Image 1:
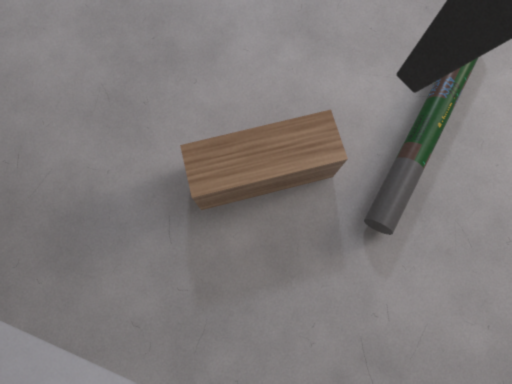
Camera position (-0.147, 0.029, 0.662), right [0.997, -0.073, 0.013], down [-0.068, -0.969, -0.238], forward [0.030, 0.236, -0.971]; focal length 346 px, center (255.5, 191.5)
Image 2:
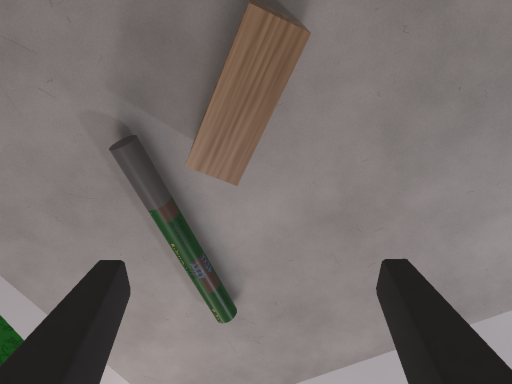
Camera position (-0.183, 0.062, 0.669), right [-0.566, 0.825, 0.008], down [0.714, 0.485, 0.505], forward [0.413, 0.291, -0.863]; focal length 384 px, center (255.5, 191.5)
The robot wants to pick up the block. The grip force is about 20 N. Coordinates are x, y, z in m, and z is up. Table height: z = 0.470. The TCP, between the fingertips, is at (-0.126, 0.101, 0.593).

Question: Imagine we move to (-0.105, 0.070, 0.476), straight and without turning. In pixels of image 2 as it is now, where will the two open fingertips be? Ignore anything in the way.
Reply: (117, 119) and (244, 119)

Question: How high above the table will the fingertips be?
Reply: 0.006 m

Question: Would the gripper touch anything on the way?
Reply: Yes

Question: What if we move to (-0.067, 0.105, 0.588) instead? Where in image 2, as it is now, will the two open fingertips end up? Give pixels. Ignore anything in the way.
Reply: (66, 376) and (261, 375)

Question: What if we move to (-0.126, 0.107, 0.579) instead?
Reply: (156, 250) and (377, 249)
